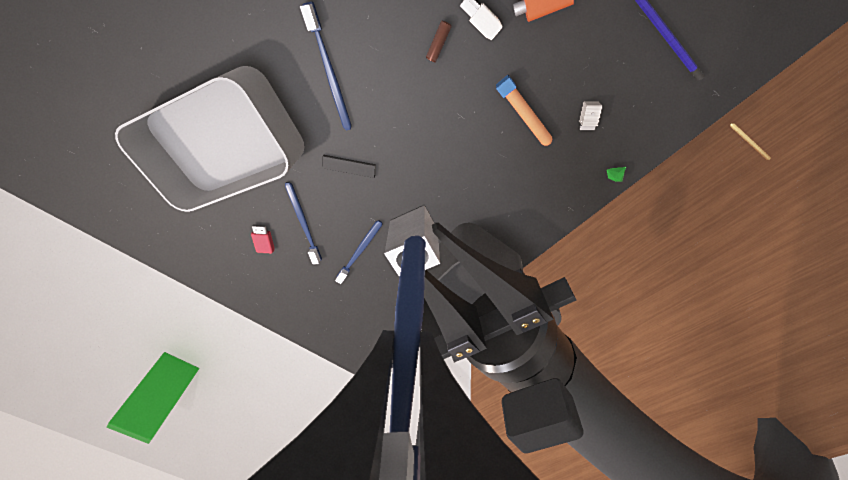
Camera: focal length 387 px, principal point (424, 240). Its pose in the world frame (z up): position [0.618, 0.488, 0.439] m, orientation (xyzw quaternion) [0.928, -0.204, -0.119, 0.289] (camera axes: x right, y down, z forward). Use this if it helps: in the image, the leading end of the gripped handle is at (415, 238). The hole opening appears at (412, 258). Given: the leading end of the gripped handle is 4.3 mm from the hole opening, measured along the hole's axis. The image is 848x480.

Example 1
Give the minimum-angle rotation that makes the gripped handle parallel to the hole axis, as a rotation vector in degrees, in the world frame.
[1, 1, 0]
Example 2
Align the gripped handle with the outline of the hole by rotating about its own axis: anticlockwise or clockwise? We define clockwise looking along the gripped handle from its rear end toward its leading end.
Anticlockwise
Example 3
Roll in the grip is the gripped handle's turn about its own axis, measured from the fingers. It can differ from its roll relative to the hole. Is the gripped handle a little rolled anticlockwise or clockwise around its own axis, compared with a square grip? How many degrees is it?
Anticlockwise, 8.8°
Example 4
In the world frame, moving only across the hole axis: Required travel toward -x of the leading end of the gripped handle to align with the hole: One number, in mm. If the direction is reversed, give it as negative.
+8
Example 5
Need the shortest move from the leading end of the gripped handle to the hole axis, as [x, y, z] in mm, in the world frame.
[-7.8, -12.0, 1.5]
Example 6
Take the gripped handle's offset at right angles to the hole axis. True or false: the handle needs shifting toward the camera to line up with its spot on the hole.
False
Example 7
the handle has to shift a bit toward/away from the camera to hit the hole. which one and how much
away, 14 mm
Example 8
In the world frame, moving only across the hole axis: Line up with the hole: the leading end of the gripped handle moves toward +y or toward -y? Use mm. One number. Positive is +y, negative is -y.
-12
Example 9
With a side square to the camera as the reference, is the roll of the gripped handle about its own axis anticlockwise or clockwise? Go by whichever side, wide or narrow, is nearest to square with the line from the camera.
Anticlockwise
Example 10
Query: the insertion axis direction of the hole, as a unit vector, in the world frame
[-0.13, -0.04, -0.99]
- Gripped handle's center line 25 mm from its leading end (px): (412, 267)
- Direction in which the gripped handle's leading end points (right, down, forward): [0.02, -0.50, 0.86]
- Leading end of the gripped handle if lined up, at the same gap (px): (412, 263)
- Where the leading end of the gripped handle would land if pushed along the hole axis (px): (415, 234)
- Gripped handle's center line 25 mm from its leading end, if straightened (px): (414, 268)
